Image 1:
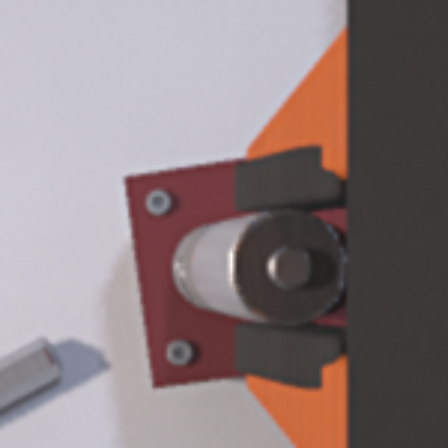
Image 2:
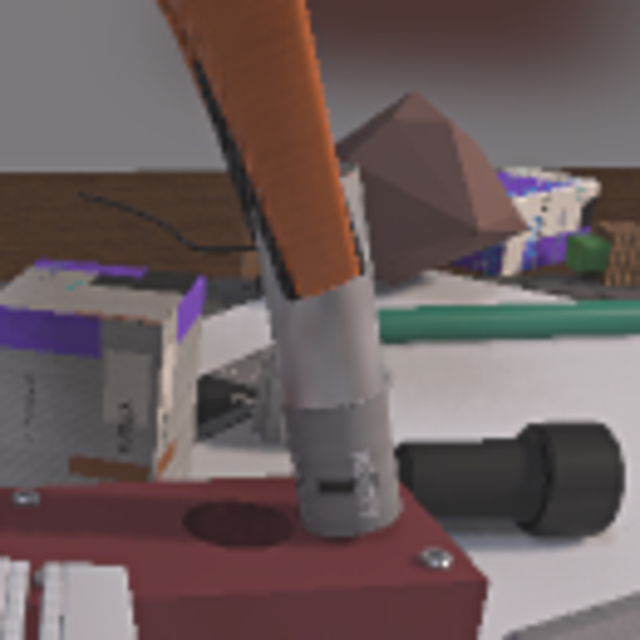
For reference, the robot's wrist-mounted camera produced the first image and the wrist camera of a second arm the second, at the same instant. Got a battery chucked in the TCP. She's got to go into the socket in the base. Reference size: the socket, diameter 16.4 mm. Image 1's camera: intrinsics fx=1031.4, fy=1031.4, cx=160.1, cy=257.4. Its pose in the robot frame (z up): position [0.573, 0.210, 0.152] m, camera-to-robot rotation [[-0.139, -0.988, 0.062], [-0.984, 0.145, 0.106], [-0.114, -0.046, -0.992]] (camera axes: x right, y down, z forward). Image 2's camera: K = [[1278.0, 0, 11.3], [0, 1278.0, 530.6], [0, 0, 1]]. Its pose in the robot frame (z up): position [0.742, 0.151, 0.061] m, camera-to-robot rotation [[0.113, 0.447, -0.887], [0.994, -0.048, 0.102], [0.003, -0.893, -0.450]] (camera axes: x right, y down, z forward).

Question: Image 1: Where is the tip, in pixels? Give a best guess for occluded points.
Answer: [214, 267]
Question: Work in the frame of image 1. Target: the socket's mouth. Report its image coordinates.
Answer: [312, 268]
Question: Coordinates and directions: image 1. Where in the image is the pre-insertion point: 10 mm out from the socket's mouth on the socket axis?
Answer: [314, 266]
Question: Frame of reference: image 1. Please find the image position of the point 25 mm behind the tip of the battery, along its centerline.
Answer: [245, 267]
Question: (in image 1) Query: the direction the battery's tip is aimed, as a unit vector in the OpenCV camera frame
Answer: [-0.12, 0.01, 0.99]
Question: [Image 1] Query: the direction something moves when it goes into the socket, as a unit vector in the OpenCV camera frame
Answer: [0.11, 0.05, 0.99]
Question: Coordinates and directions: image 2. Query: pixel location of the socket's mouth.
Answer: [237, 524]
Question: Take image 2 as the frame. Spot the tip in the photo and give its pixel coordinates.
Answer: [350, 516]
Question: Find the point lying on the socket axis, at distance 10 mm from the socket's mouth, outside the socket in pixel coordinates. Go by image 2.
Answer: [243, 462]
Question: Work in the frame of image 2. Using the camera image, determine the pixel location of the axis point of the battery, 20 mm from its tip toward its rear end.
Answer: [332, 389]
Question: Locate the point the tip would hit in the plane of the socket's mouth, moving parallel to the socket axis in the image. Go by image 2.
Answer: [349, 526]
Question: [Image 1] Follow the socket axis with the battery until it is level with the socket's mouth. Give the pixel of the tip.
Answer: [215, 267]
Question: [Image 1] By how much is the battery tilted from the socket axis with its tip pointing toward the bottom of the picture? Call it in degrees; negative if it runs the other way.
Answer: -2
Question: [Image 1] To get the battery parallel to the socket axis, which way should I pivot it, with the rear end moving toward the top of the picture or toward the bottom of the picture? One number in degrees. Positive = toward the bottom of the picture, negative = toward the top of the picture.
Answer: -2
